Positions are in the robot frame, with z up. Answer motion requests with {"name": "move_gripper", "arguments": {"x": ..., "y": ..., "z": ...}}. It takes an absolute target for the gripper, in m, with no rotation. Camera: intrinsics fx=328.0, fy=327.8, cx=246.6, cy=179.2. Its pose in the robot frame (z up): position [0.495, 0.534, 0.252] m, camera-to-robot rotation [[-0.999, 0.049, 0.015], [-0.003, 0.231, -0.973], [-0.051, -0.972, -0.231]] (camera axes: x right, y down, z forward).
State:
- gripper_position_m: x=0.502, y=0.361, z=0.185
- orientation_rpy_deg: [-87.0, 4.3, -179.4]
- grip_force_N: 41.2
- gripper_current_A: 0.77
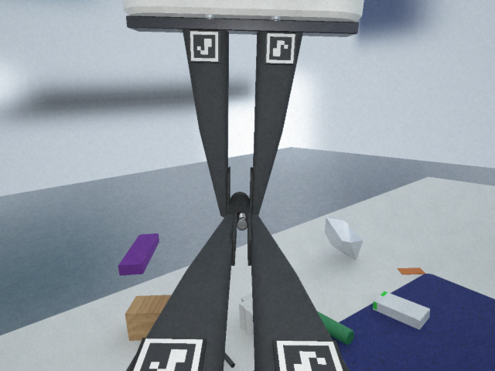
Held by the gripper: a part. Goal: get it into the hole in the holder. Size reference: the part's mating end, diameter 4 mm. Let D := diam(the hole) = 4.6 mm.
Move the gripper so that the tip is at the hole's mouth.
{"name": "move_gripper", "arguments": {"x": 0.504, "y": 0.359, "z": 0.185}}

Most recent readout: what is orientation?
[-87.0, 4.3, -179.4]

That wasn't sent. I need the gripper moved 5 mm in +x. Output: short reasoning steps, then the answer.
Now at x=0.502, y=0.361, z=0.185
Move by x=0.005, y=0.000, z=0.000
x: 0.502 + 0.005 = 0.507
y: 0.361 + 0.000 = 0.361
z: 0.185 + 0.000 = 0.185
Answer: {"name": "move_gripper", "arguments": {"x": 0.507, "y": 0.361, "z": 0.185}}
